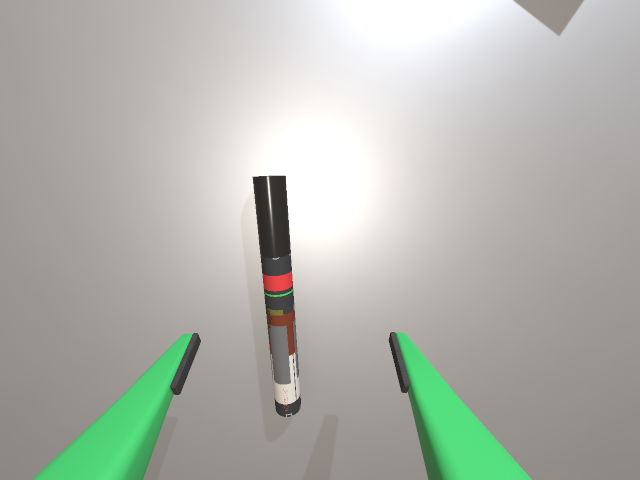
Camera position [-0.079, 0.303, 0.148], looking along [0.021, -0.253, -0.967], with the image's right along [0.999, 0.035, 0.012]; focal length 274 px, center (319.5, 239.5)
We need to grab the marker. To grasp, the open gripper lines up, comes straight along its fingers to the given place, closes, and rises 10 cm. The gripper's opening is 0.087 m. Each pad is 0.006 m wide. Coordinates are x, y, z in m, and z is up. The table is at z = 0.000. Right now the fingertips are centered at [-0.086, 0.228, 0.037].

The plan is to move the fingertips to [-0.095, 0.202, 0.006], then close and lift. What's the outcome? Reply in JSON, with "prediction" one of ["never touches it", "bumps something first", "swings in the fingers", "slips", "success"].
{"prediction": "success"}
